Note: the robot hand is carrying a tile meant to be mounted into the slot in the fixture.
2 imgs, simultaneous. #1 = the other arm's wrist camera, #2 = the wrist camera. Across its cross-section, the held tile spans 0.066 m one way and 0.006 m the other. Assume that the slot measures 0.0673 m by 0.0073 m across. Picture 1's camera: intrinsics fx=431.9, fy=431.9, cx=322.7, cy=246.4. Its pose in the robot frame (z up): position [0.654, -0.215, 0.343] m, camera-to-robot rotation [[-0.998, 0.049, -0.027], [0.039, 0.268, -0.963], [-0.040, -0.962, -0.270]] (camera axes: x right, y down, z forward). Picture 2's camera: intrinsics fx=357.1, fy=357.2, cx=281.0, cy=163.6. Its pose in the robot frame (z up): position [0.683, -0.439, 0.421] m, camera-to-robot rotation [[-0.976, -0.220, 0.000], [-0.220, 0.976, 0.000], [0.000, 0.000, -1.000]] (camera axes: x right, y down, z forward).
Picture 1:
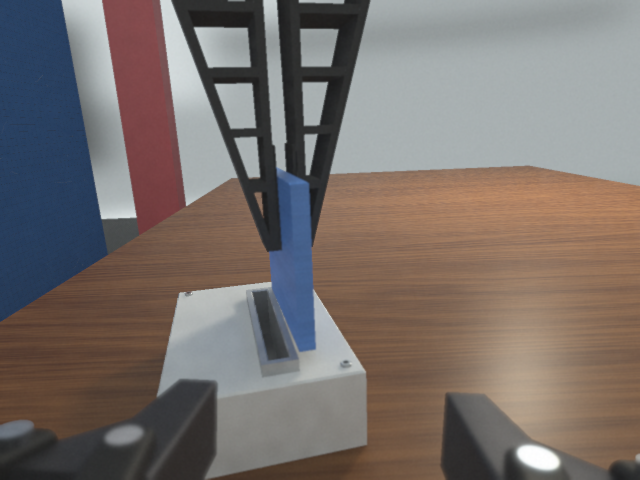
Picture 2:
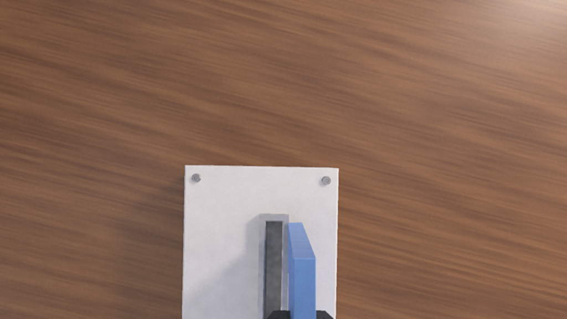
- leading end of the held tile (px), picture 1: (290, 314)
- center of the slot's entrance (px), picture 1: (267, 318)
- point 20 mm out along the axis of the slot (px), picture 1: (263, 273)
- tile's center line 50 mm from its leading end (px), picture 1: (283, 196)
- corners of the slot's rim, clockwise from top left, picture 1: (252, 291), (266, 289), (289, 356), (268, 359)
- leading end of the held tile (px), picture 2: (295, 299)
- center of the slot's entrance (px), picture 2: (272, 299)
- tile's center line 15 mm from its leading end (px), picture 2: (296, 313)
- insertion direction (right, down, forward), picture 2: [0.00, 0.00, 1.00]
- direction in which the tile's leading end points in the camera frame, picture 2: [-0.01, 0.00, 1.00]
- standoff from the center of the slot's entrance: 0 mm
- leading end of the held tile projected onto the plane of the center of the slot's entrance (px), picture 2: (295, 298)
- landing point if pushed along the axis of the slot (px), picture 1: (290, 314)

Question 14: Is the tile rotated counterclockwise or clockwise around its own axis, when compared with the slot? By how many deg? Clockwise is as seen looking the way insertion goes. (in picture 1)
counterclockwise, 1°

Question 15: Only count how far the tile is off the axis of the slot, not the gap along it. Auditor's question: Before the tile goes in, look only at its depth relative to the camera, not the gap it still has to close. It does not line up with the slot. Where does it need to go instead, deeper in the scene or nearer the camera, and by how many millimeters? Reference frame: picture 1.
Nearer the camera, 2 mm

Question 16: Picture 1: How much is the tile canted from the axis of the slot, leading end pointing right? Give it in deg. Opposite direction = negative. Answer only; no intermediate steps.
0

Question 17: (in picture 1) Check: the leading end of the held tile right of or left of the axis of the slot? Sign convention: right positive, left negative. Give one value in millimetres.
10
